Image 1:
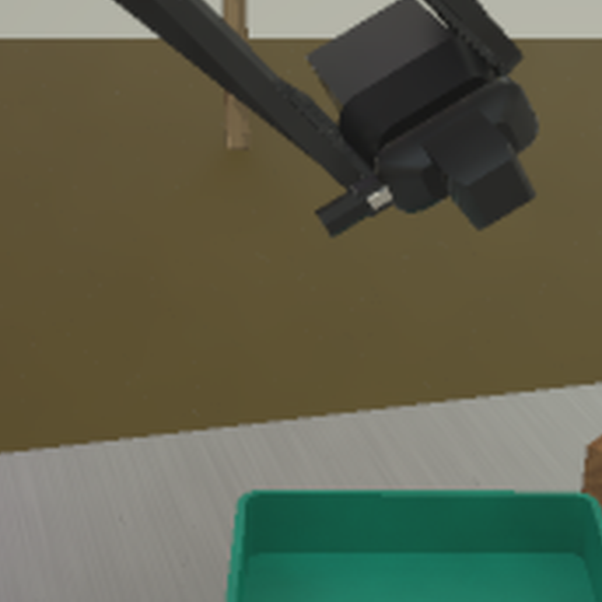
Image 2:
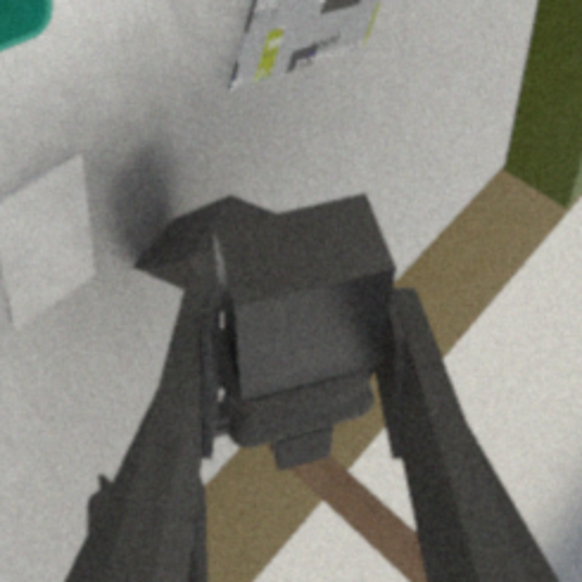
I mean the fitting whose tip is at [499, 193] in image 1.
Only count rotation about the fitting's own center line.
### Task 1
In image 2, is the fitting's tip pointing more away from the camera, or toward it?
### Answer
away
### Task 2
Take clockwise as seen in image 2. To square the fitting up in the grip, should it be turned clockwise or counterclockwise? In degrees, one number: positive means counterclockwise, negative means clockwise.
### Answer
-15
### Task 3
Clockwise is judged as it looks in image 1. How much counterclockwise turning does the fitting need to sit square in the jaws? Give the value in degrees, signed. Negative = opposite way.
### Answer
15
